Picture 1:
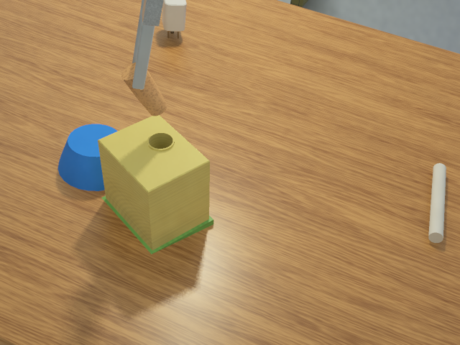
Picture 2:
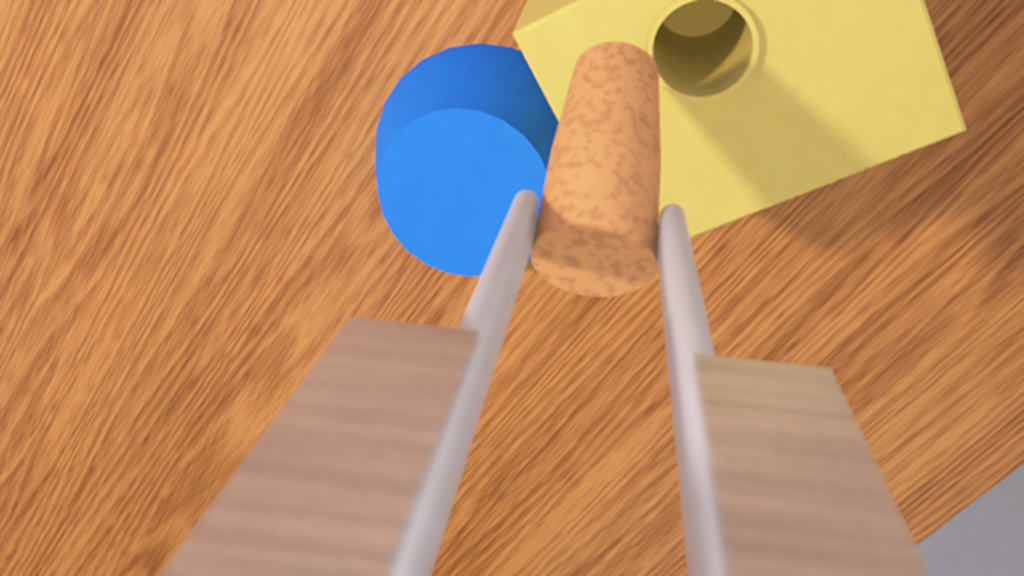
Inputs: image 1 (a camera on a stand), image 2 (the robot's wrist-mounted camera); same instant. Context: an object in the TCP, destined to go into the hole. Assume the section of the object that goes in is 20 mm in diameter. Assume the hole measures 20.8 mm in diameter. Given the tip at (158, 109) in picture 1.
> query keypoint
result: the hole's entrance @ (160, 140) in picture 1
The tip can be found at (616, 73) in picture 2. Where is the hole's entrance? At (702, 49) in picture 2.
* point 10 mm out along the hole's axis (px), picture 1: (160, 131)
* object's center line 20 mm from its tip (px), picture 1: (147, 92)
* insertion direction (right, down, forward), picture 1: [-0.03, 0.72, 0.69]
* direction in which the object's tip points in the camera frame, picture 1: [0.40, 0.63, 0.67]
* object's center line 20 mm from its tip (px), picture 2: (606, 151)
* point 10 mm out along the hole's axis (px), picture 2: (704, 64)
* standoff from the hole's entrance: 20.5 mm
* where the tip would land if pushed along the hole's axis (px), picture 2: (619, 42)
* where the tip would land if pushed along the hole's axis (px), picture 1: (159, 127)

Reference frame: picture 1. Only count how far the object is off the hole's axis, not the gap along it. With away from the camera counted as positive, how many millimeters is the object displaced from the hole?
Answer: 17.4 mm

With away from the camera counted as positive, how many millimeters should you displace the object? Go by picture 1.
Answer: -17.4 mm

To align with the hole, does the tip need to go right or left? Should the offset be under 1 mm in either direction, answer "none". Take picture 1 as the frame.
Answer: none

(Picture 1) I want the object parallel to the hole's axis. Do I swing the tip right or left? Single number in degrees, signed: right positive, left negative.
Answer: -25

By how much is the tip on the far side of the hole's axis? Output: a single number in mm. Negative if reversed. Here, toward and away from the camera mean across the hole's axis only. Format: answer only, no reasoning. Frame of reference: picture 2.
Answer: -2.5

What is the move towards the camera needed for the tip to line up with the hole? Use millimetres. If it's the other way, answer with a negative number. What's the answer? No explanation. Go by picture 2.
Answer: -2.5
